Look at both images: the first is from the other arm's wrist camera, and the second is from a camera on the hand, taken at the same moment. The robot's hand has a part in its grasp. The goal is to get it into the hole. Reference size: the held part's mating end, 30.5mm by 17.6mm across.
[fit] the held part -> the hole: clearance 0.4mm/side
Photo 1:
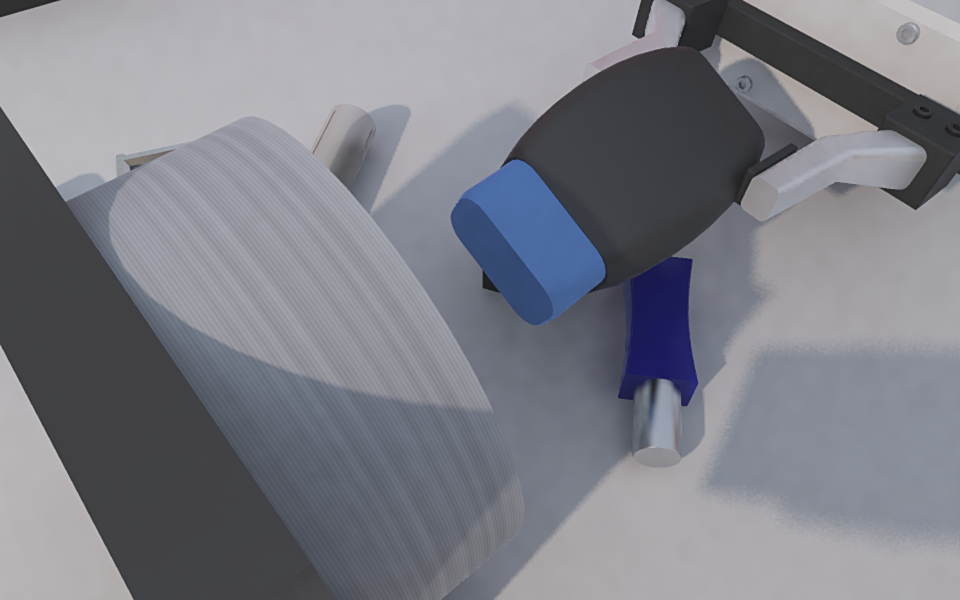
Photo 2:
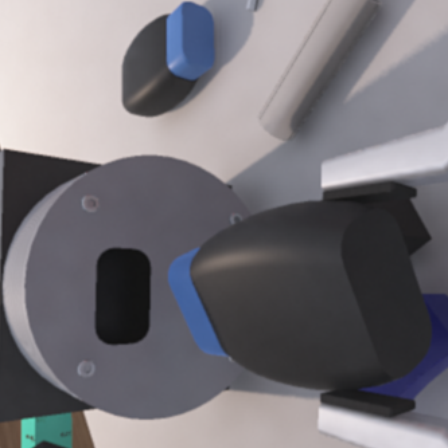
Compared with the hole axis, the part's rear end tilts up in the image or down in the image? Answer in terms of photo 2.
Up

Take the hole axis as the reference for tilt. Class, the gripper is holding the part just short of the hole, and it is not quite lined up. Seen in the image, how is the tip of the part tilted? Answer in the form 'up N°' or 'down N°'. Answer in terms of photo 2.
down 3°

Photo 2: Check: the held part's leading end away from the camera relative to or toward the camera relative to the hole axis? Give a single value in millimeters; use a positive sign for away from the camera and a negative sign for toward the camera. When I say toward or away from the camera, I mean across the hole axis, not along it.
+12.5

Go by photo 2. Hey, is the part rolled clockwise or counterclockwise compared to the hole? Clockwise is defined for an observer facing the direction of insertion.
Counterclockwise

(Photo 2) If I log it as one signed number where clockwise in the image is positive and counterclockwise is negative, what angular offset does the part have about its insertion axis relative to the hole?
-26°

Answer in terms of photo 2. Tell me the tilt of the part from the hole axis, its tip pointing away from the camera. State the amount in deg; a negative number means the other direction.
0

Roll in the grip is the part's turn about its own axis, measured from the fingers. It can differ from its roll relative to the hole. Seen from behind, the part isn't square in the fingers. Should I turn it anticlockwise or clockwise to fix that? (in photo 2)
clockwise

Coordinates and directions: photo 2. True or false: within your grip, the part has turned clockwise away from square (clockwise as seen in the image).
False

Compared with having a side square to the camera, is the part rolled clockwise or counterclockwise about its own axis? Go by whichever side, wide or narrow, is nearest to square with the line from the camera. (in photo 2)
Counterclockwise
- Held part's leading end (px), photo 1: (499, 263)
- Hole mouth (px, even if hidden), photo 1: (364, 302)
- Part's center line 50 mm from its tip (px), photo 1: (660, 146)
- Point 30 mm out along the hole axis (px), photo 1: (498, 218)
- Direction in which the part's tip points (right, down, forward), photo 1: [-0.74, 0.55, -0.39]
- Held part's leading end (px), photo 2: (205, 300)
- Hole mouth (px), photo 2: (124, 296)
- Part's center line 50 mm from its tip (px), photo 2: (324, 296)
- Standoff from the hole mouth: 30.0 mm
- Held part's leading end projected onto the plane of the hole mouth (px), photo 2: (159, 298)
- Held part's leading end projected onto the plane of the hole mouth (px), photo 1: (375, 345)
